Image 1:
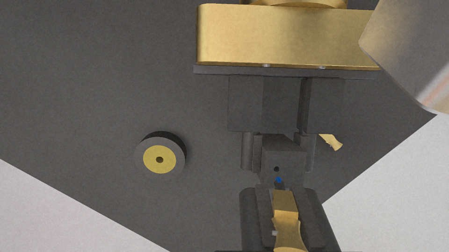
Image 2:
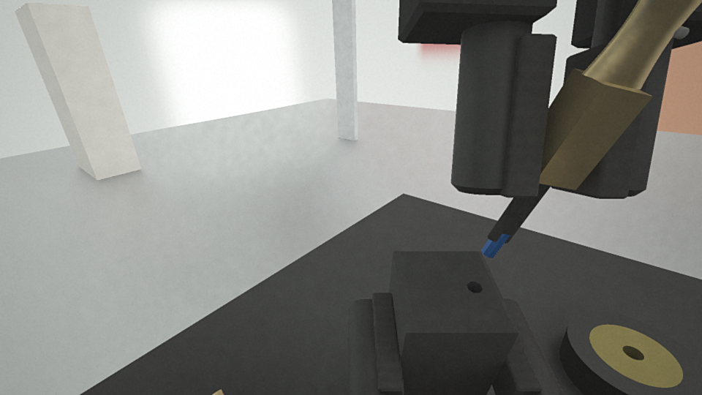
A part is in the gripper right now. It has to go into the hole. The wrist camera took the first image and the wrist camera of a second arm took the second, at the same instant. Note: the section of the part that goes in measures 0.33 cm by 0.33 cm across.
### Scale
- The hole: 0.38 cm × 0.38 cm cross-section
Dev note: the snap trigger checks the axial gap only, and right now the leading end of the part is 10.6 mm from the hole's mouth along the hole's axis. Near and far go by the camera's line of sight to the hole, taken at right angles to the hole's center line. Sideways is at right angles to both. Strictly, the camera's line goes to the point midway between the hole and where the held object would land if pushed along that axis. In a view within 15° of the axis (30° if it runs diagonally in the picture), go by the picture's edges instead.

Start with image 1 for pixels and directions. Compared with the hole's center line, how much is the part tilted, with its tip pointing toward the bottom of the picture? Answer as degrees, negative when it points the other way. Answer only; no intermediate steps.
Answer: +4
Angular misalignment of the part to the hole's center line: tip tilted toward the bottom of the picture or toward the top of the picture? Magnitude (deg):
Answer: 4° down
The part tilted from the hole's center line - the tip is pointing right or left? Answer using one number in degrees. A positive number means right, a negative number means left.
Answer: +12
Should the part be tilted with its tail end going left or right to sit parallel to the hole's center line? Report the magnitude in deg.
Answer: 12° right
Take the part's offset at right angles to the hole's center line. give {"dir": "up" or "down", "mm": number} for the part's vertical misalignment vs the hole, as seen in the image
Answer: {"dir": "down", "mm": 2.0}
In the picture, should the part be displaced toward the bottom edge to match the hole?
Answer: No
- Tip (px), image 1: (278, 179)
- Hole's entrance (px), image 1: (276, 169)
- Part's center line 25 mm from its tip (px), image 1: (281, 198)
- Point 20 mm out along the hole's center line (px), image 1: (286, 183)
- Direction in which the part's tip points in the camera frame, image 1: [0.19, -0.13, 0.97]
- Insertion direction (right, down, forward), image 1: [-0.02, -0.19, 0.98]
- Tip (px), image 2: (487, 253)
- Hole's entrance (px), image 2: (474, 287)
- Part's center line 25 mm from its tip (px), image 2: (546, 171)
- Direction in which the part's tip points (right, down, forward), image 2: [-0.21, 0.77, 0.61]
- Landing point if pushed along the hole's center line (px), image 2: (478, 281)
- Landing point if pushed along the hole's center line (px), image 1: (273, 172)
